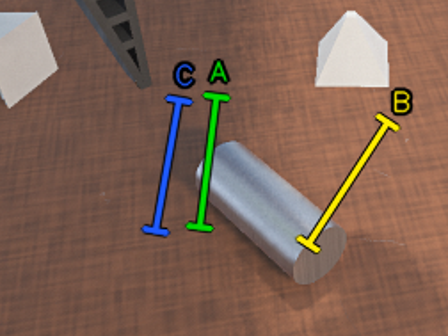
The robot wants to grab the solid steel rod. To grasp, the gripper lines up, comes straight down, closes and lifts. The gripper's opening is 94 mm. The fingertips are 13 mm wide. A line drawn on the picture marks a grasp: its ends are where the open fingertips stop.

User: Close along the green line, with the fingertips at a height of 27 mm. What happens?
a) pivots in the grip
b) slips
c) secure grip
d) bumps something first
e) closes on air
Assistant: b
